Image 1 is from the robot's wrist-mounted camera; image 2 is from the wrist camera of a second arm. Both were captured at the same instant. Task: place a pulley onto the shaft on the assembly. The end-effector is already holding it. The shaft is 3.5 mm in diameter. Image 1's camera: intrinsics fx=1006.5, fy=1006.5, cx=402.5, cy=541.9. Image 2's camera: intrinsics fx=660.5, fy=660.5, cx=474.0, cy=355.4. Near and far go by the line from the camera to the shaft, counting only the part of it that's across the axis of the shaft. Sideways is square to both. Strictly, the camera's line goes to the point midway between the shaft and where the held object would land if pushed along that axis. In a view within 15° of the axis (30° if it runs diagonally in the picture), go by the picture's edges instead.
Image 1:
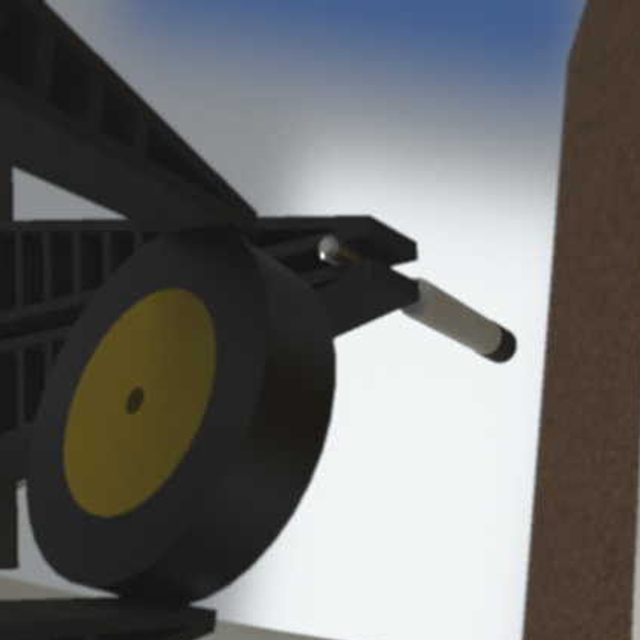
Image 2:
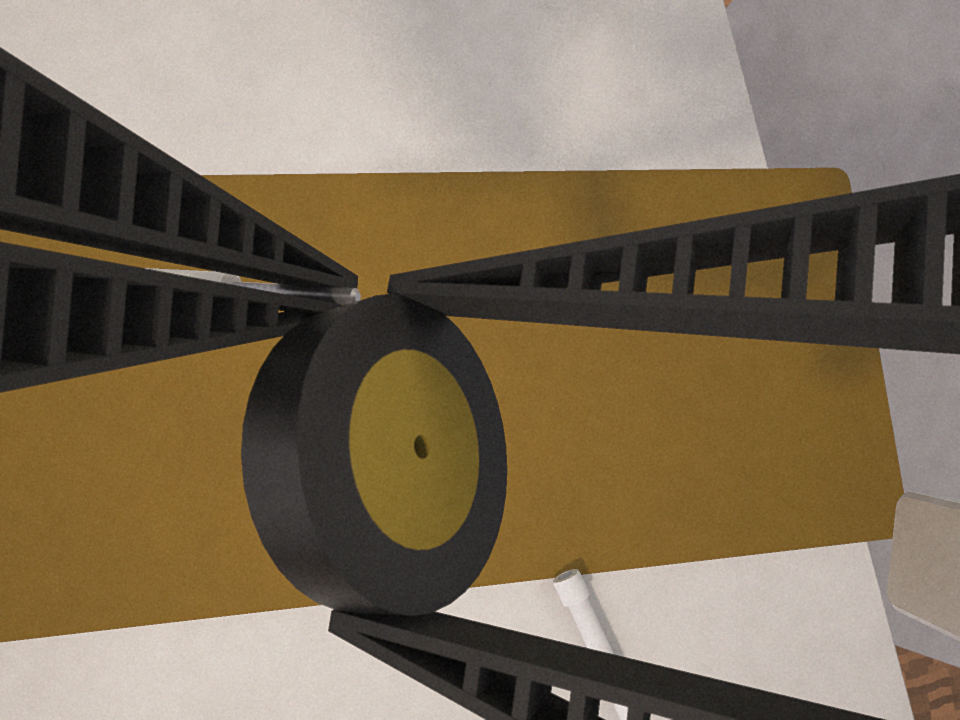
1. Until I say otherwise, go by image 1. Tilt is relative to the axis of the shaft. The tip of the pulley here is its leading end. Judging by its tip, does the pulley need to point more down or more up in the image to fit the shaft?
up

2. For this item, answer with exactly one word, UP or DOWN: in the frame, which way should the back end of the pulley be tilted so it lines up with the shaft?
DOWN

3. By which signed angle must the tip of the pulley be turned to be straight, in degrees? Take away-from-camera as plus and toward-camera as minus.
+19°

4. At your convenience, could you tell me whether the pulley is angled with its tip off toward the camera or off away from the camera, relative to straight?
Toward

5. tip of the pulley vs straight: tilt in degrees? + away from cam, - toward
-19°

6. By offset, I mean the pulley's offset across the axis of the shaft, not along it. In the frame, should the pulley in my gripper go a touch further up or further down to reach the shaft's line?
up
